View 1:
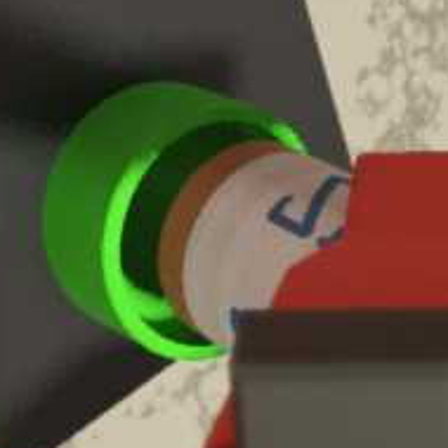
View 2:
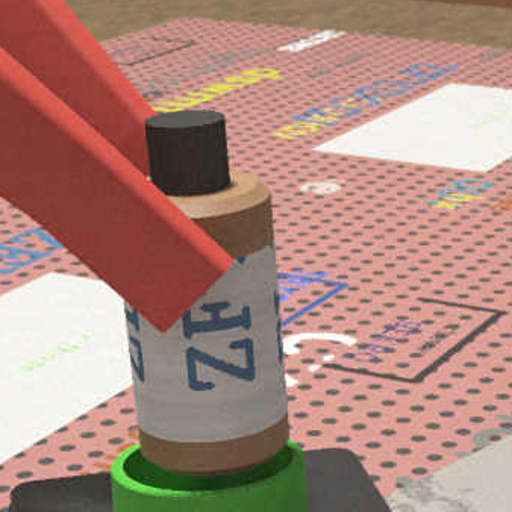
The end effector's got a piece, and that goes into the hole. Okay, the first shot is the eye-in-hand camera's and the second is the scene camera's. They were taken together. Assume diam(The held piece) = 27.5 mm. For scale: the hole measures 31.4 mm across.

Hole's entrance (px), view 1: (219, 236)
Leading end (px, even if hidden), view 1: (237, 235)
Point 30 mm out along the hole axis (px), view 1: (368, 302)
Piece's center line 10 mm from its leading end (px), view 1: (282, 260)
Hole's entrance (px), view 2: (208, 459)
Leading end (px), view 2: (216, 449)
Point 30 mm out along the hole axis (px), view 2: (198, 303)
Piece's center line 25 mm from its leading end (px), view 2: (204, 322)
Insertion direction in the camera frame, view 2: [0.02, 0.96, 0.29]
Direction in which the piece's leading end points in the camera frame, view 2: [0.04, 0.94, 0.35]
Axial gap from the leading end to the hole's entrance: 1.9 mm
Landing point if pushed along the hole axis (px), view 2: (216, 459)
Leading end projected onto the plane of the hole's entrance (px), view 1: (228, 232)
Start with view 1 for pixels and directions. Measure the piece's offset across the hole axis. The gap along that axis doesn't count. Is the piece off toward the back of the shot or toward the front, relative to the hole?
Toward the back
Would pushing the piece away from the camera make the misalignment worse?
Yes
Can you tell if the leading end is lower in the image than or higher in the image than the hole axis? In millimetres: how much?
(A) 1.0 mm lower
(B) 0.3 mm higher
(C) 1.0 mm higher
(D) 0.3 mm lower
C
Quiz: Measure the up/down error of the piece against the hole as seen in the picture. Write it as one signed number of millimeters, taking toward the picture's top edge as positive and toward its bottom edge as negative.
+1.0 mm
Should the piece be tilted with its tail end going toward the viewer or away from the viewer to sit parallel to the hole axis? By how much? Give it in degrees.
Toward, 1.1°
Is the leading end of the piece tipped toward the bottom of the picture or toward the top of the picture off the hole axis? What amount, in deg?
Up, 3.6°
